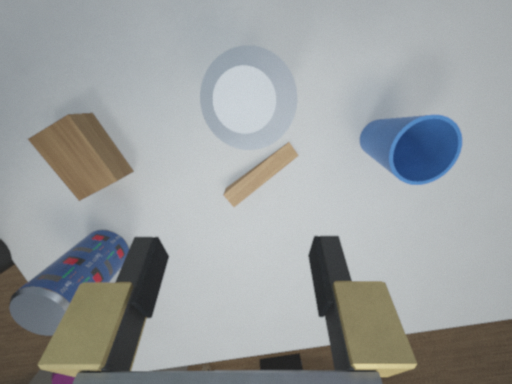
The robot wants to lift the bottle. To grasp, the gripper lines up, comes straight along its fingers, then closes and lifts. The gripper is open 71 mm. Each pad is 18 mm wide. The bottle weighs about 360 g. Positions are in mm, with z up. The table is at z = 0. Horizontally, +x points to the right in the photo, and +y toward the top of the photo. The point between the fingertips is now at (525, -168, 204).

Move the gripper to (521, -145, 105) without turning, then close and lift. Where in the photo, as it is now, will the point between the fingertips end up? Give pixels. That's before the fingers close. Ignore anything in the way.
(241, 156)

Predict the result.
The fingers miss it, and close on air.

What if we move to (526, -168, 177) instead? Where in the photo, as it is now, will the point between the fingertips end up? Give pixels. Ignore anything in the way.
(243, 219)

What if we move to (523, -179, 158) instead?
(240, 221)
